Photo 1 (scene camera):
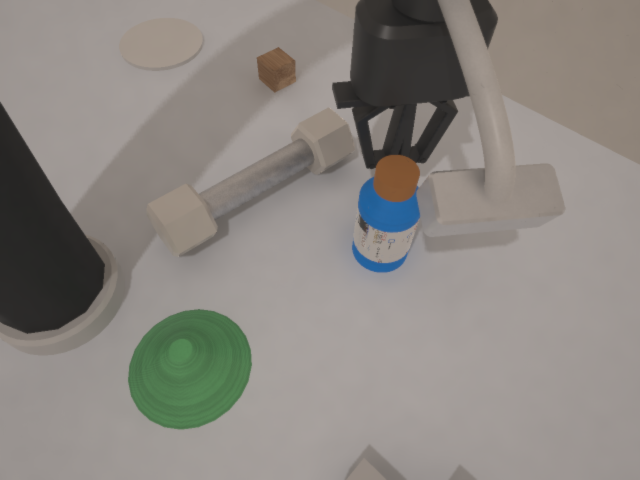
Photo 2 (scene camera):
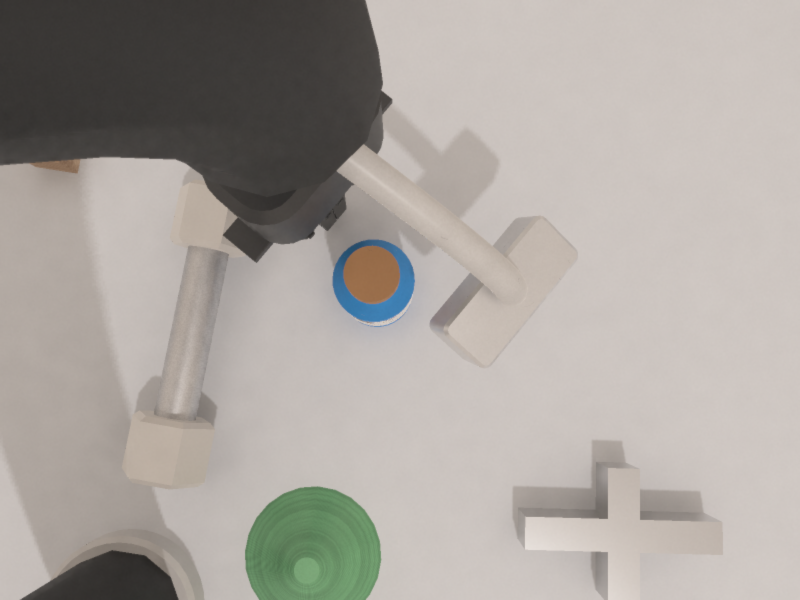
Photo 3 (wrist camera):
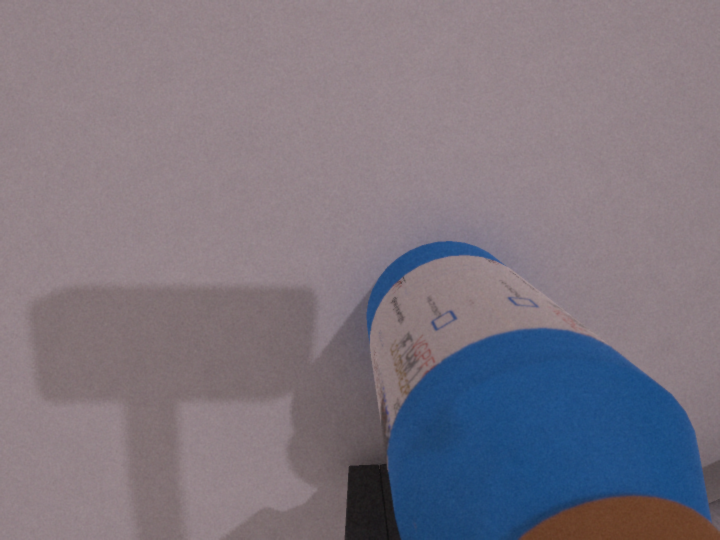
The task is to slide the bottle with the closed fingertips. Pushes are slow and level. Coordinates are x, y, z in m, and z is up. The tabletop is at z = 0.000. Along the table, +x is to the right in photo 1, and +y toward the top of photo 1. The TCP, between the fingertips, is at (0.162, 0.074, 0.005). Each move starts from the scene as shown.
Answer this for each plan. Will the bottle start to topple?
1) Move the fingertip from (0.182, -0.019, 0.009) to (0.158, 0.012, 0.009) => No.
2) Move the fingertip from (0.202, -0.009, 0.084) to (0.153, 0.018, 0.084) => Yes.
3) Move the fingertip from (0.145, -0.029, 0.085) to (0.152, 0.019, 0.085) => Yes.
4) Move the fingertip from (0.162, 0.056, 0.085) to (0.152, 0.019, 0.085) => Yes.
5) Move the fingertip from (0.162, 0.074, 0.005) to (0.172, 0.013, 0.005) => No.
